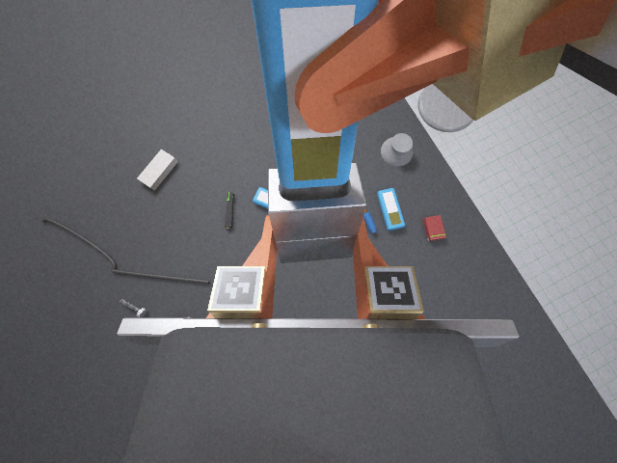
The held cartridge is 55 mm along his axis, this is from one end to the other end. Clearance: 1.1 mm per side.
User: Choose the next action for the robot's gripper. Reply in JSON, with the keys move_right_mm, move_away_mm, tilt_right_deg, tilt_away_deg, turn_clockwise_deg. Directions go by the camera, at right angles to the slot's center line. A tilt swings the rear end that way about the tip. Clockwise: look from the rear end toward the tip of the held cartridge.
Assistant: {"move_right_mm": 0.3, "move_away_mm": 0.4, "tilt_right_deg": 0, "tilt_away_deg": 0, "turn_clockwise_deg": 0}

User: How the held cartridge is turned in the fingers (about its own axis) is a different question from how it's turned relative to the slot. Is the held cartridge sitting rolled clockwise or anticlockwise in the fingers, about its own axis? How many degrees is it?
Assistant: clockwise, 13.8 degrees

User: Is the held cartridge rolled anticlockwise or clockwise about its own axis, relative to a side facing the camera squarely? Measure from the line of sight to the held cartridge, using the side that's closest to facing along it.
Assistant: anticlockwise
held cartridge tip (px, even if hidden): (313, 178)
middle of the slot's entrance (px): (314, 185)
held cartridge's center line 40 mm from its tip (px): (314, 53)
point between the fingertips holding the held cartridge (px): (291, 95)
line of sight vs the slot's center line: 40.1 degrees
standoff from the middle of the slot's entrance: 4.5 mm
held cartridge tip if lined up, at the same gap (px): (314, 177)
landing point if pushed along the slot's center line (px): (313, 186)
